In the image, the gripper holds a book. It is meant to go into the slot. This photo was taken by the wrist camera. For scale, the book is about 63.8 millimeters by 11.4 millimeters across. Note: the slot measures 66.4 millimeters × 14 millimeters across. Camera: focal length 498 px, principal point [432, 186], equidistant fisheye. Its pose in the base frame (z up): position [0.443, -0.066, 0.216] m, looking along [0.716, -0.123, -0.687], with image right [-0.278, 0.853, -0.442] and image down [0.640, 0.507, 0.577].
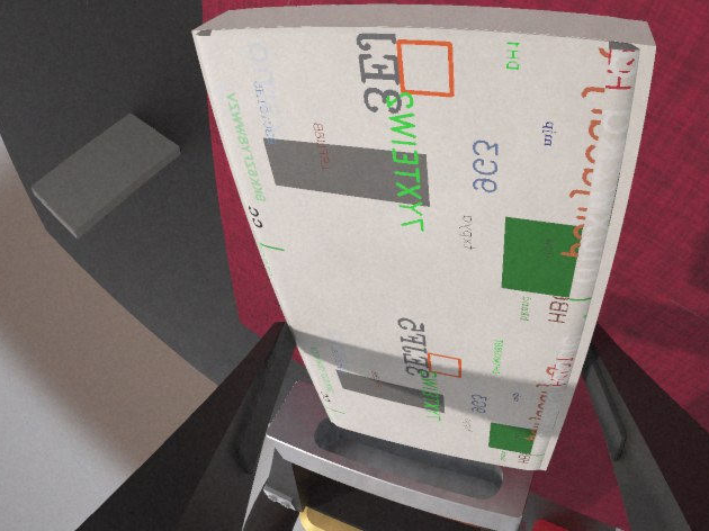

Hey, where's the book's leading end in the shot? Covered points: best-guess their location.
[437, 434]

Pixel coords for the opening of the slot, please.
[404, 457]

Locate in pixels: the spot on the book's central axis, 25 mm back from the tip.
[432, 392]

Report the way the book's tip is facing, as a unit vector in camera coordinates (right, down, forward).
[0.05, 0.81, 0.59]

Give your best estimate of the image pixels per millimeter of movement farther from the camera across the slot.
2.6

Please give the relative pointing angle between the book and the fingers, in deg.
74

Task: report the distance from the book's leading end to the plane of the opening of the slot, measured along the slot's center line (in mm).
27

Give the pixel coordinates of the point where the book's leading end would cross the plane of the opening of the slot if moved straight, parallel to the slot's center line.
[440, 467]

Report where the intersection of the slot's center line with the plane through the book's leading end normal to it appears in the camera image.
[395, 423]

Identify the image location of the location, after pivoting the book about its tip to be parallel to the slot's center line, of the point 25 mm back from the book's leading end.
[432, 392]

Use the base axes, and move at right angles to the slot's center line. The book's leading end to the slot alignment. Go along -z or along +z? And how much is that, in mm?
2 mm +z

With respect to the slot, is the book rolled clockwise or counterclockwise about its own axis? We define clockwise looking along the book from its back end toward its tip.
Counterclockwise

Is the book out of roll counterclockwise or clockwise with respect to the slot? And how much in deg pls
3° counterclockwise

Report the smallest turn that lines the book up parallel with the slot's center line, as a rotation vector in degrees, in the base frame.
[0, 0, 0]

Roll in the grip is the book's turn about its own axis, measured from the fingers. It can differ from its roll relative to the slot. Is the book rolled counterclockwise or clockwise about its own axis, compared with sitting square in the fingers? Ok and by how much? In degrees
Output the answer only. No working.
17° clockwise

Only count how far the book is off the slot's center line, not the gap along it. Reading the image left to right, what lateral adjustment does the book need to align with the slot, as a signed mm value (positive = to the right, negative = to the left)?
-11 mm

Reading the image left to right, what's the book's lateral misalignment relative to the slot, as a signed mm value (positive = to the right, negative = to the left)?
+11 mm

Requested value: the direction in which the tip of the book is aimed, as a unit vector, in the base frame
[0.92, 0.38, 0.04]

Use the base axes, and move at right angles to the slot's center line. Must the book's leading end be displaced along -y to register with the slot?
Yes

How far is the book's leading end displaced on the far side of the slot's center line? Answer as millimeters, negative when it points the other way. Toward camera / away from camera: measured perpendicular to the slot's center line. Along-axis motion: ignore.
-6

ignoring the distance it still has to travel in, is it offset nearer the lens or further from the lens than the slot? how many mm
nearer the lens, 6 mm

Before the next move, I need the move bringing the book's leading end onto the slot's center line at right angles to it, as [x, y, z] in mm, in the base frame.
[4.7, -11.5, 1.8]
